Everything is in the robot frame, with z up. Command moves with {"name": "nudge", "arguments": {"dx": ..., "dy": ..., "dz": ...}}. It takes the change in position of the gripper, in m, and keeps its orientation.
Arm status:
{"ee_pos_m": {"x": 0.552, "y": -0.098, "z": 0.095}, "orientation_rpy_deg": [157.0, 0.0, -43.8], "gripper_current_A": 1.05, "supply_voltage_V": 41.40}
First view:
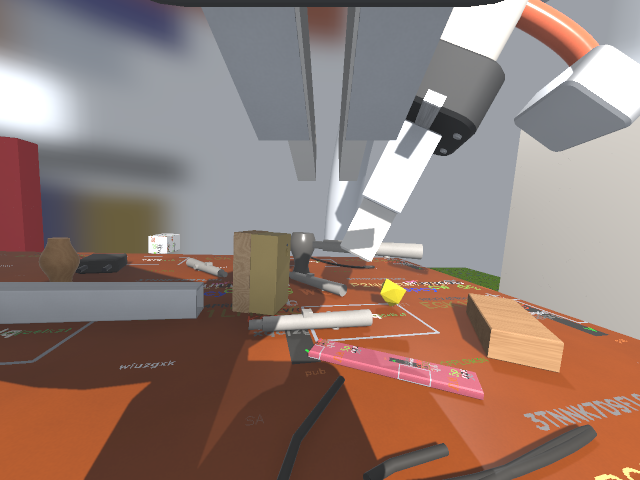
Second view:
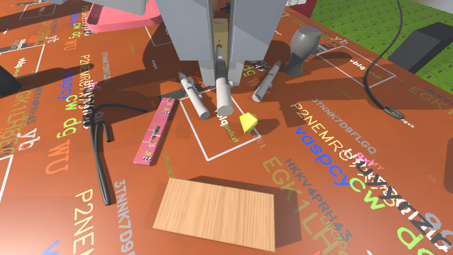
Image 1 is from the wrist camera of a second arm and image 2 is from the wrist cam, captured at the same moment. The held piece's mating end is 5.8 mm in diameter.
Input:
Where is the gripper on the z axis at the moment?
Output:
0.095

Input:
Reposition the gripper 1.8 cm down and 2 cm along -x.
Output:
{"name": "nudge", "arguments": {"dx": -0.020, "dy": 0.000, "dz": -0.018}}
